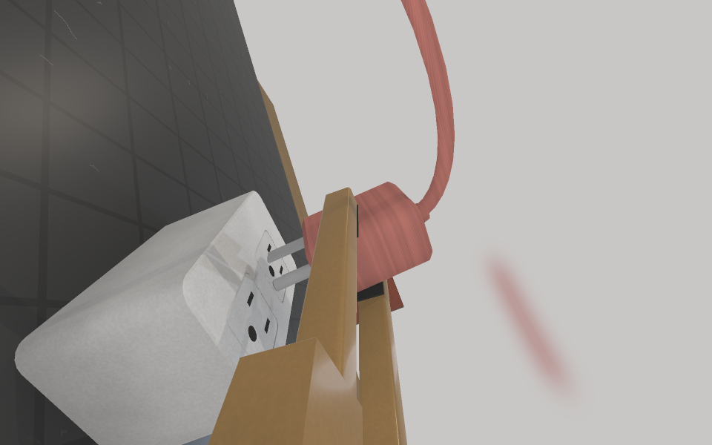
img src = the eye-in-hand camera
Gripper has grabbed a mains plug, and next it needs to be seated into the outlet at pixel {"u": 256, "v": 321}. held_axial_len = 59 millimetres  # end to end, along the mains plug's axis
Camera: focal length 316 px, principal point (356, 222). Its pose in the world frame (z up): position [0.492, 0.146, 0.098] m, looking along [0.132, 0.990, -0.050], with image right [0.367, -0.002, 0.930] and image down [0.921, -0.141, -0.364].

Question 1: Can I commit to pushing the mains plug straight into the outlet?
Not yet. Tilt the mains plug's back end 3° down in the image and 4° closer to the camera, pivoting on its tip. Turn it 6° clockwise, as seen from its back end. Move the mains plug 12.7 mm down in the image and 15.3 mm closer to the camera. Then slide it straight in.
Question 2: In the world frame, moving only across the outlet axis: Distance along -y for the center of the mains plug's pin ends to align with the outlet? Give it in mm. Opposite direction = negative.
18.0
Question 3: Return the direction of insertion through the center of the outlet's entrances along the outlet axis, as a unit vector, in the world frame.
[0.00, 0.00, -1.00]
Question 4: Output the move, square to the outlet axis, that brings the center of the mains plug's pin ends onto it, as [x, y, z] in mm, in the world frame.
[8.5, -18.0, 0.0]
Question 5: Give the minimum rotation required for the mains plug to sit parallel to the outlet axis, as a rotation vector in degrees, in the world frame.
[5, 2, 0]
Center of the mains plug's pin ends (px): (275, 277)
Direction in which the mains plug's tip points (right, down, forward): [-0.92, 0.40, -0.03]
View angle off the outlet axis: 65°
